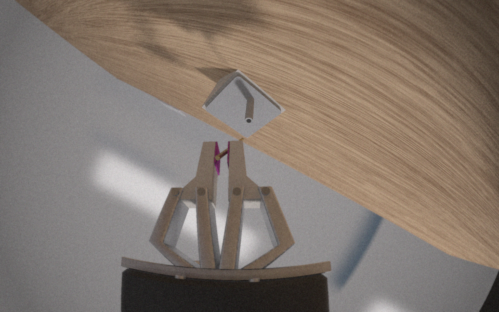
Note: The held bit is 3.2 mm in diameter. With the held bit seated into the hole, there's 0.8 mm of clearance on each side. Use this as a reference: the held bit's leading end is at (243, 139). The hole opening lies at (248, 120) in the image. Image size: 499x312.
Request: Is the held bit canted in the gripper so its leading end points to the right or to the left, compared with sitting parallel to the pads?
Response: Right
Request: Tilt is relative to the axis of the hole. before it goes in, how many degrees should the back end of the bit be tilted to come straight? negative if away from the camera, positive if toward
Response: -32°
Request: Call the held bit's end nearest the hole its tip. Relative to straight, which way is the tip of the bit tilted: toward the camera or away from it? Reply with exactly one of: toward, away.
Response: away
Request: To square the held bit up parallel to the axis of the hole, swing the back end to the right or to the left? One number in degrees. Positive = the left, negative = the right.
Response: -14
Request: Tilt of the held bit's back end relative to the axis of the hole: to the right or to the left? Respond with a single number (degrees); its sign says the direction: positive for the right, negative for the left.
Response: -14
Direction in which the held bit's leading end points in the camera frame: [0.25, -0.28, 0.93]
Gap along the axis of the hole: 25 mm
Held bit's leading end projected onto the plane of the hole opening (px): (245, 120)
